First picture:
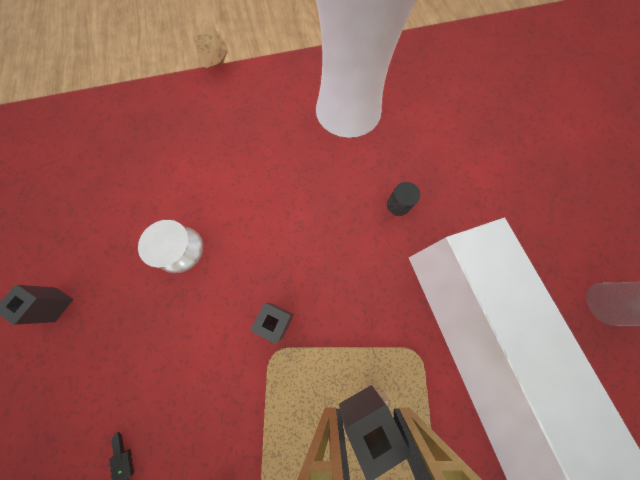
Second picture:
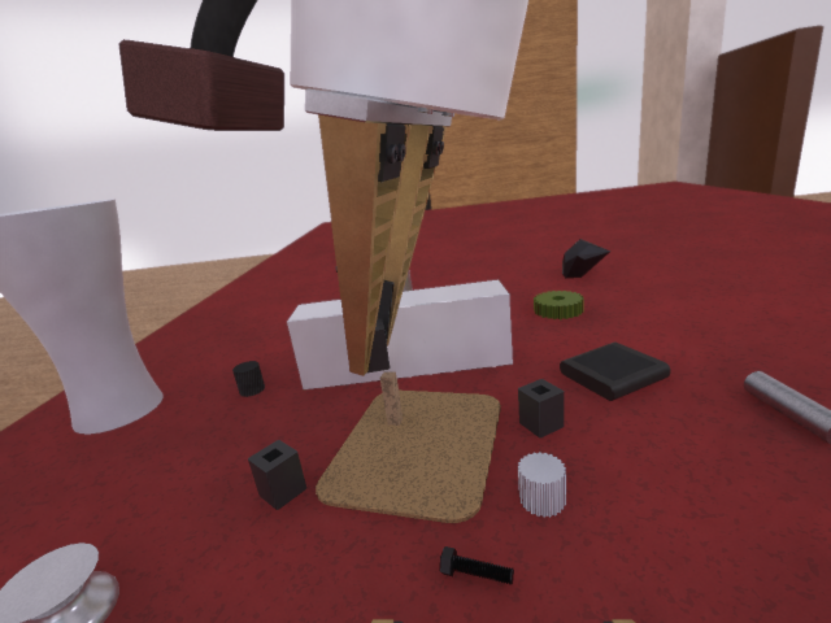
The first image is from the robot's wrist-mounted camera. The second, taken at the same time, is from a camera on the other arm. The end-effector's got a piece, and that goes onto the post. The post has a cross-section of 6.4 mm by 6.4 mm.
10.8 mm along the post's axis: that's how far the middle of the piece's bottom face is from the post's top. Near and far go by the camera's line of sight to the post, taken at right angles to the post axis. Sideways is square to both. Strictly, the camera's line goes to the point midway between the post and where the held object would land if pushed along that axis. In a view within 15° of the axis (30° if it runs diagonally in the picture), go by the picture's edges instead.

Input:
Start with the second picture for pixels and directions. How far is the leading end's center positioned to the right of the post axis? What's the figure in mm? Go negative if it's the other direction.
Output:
-6.5

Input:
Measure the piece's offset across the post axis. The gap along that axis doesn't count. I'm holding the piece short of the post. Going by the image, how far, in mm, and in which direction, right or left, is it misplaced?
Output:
6.5 mm, left

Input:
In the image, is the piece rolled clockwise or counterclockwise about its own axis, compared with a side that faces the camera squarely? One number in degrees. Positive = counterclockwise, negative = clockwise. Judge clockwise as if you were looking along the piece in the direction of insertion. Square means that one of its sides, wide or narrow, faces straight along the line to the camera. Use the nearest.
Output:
0

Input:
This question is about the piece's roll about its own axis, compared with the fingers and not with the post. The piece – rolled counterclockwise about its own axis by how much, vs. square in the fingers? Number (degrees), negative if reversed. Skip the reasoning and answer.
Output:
26

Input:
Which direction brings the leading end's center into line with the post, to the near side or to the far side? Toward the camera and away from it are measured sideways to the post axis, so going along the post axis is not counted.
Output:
far side

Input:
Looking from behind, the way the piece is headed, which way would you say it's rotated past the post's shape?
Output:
Counterclockwise.

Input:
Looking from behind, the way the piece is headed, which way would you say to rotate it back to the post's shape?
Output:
Clockwise.
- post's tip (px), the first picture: (383, 409)
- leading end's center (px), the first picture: (364, 413)
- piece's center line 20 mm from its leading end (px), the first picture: (377, 442)
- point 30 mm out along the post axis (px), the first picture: (408, 449)
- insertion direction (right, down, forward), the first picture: [0.00, 0.27, 0.96]
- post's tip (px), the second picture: (387, 374)
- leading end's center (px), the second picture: (372, 365)
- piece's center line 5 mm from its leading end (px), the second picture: (371, 355)
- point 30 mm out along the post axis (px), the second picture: (379, 319)
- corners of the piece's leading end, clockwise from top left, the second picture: (355, 361), (387, 355), (390, 369), (356, 375)
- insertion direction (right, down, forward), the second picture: [0.12, 0.93, 0.34]
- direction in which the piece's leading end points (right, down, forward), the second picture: [0.11, 0.94, 0.32]
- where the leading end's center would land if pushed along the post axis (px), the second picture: (376, 385)
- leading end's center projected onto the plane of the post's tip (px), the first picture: (360, 403)

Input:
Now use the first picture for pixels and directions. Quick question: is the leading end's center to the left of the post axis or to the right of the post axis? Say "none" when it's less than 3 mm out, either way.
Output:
left

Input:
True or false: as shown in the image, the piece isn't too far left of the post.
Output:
False

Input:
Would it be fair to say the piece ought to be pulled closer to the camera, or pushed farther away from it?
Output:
pushed

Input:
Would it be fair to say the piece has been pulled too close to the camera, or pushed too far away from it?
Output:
pulled
